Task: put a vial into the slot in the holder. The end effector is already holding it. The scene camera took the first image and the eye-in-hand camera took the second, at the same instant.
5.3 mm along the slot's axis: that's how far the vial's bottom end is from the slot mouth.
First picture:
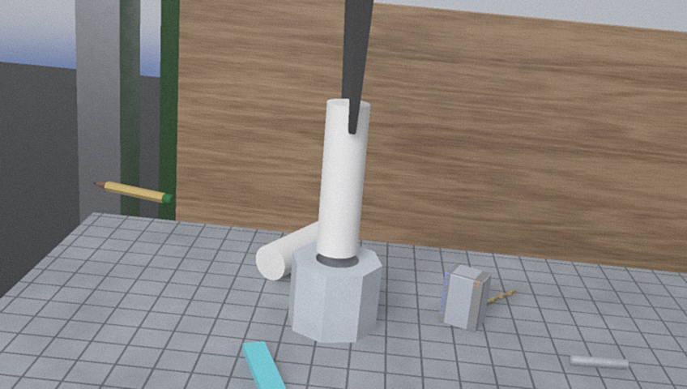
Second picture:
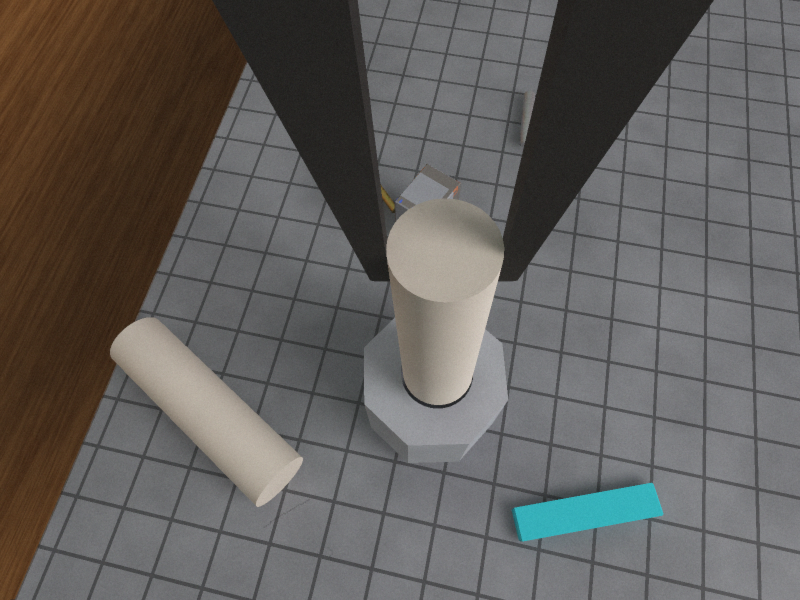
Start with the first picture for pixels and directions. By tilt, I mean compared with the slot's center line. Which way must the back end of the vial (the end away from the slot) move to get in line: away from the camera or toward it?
Toward it
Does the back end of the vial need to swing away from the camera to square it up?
No
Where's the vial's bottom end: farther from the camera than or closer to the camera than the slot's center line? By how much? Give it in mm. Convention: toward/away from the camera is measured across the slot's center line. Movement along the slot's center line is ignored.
0.2 mm closer
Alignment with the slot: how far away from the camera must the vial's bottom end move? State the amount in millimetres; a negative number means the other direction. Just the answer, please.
0.2
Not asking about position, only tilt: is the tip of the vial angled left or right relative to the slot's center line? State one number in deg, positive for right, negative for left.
1
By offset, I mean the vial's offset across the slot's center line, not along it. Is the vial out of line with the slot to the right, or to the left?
left
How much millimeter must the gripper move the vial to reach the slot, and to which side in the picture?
0.9 mm to the right
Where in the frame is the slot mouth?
[337, 258]
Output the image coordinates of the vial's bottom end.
[336, 251]
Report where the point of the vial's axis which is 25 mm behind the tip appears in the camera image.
[339, 218]
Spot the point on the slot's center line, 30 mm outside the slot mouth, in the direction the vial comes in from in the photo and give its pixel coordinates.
[341, 218]
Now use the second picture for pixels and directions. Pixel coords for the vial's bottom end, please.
[437, 371]
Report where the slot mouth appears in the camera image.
[437, 372]
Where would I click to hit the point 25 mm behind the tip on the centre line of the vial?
[438, 352]
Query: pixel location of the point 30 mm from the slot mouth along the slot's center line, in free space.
[440, 349]
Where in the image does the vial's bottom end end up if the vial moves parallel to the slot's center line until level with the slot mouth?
[437, 375]
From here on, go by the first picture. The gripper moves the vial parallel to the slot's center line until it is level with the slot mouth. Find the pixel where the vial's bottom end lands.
[336, 258]
